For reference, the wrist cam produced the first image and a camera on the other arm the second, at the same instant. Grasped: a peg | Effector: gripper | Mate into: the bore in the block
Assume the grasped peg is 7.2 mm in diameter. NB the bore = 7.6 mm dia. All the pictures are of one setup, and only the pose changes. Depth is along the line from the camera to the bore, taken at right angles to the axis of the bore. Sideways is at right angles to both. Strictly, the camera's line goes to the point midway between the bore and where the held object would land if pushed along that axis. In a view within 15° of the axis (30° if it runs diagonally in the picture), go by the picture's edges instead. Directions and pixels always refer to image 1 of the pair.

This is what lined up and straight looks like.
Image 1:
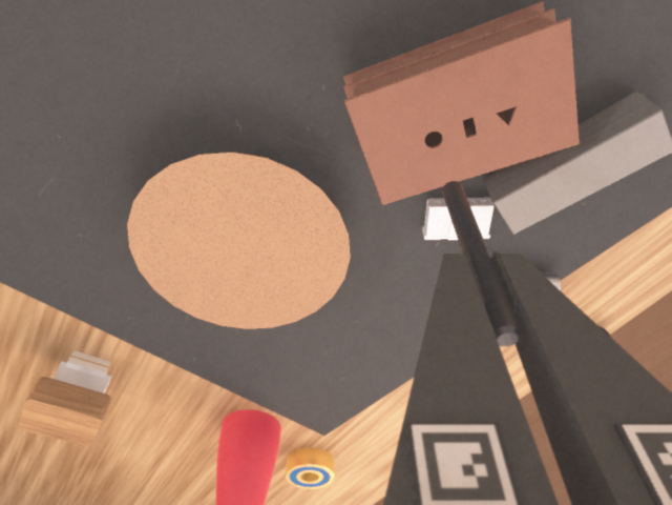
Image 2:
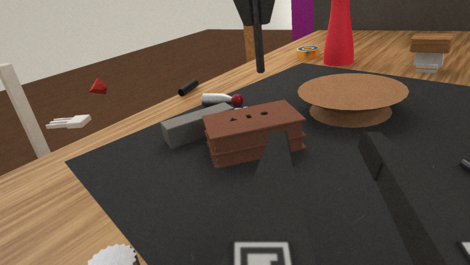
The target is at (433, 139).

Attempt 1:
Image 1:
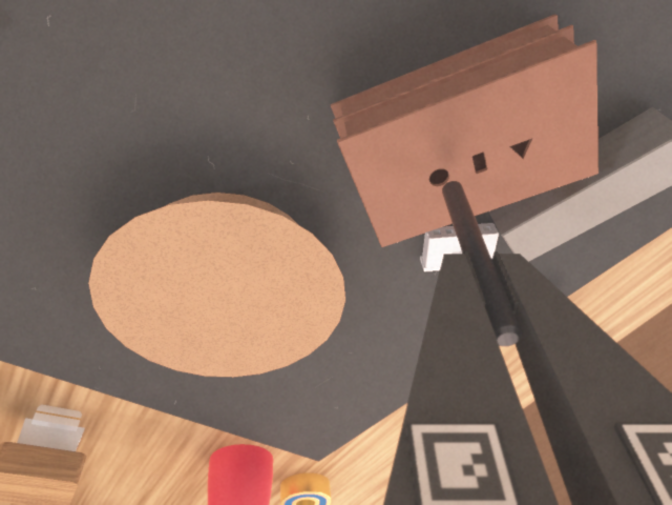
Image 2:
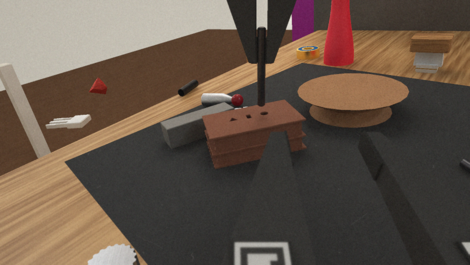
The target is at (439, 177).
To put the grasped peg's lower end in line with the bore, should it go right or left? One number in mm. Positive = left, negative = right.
+2

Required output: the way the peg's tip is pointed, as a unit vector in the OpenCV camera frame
[0.00, -0.61, 0.79]

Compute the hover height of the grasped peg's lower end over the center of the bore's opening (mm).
8 mm

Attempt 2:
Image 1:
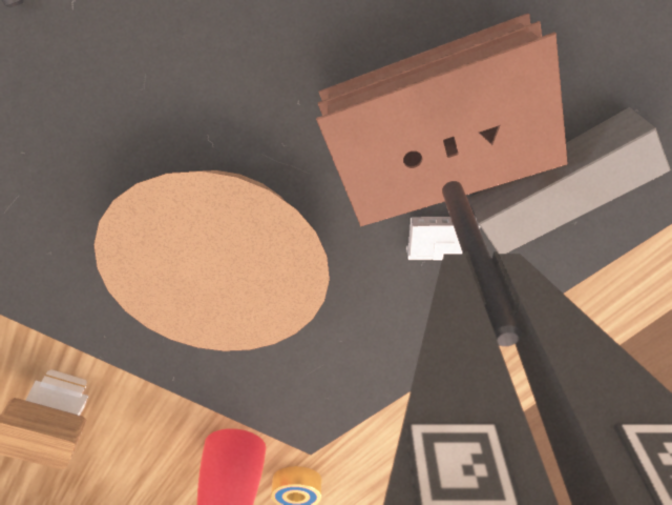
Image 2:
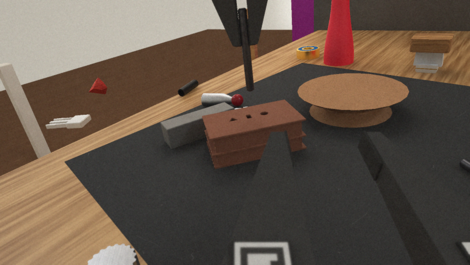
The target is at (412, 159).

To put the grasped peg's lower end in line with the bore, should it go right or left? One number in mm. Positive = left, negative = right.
+10

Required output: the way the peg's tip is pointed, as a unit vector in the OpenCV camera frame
[0.00, -0.61, 0.79]

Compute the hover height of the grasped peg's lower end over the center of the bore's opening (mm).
24 mm

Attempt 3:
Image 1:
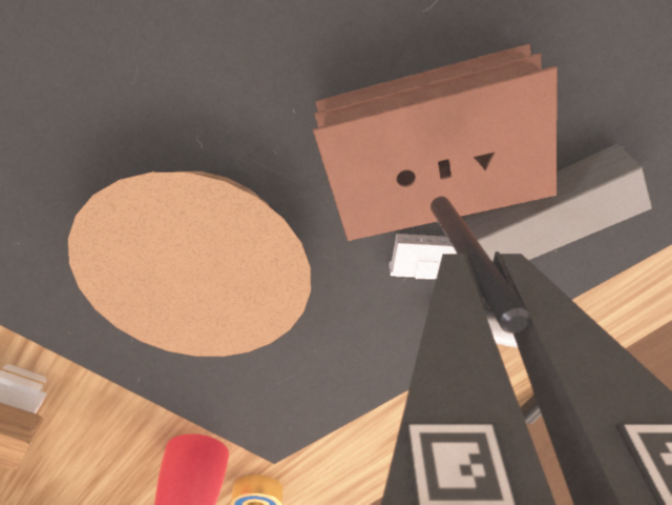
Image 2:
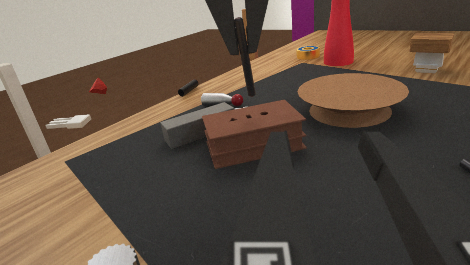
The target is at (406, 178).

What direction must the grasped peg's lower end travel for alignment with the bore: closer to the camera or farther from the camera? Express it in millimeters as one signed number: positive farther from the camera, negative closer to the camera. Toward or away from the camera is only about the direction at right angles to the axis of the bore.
-3

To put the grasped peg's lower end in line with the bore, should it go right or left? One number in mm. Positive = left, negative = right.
+9

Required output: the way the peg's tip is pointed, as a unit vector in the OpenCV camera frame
[-0.07, -0.48, 0.87]

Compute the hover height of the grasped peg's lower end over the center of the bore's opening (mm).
19 mm

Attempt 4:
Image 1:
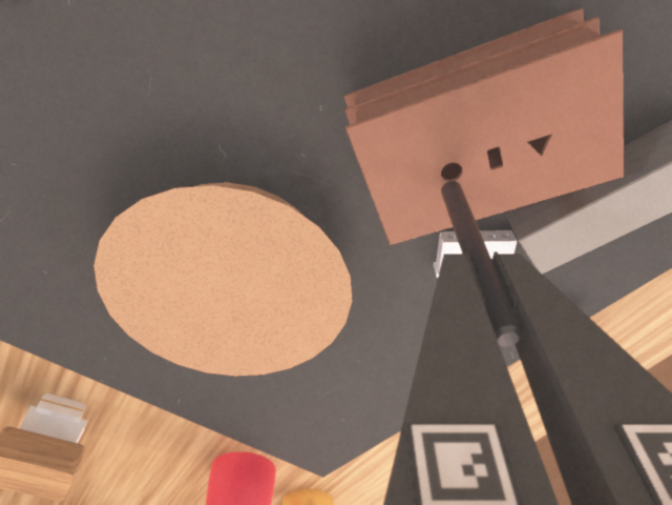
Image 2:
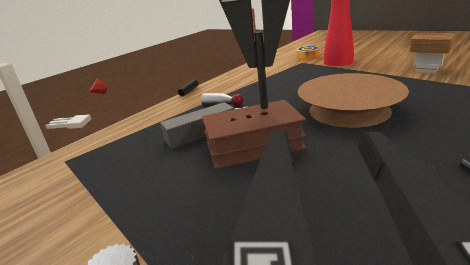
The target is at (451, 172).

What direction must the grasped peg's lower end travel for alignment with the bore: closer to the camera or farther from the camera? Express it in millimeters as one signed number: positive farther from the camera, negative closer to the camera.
-4

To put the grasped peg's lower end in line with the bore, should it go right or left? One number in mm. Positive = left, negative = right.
-2

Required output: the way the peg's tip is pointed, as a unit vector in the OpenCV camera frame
[-0.01, -0.61, 0.79]

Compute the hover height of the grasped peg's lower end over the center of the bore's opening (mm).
3 mm

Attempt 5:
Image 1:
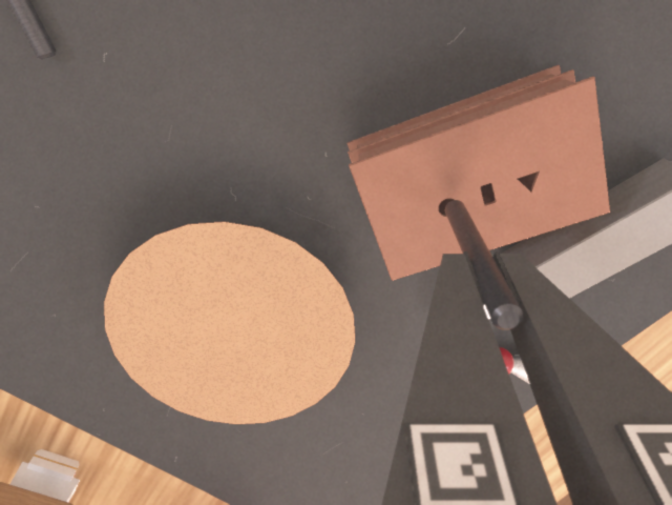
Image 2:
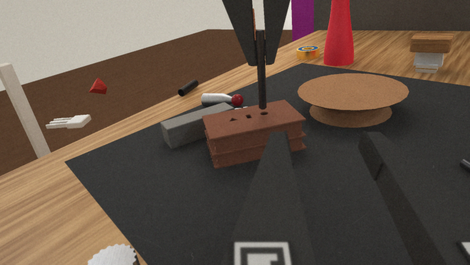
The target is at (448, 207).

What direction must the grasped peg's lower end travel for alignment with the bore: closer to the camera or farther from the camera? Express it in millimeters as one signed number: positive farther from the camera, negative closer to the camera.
+2

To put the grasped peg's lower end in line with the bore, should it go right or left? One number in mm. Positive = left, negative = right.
+2

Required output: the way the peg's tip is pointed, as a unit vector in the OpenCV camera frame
[0.04, -0.45, 0.89]

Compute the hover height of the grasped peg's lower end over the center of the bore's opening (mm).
6 mm
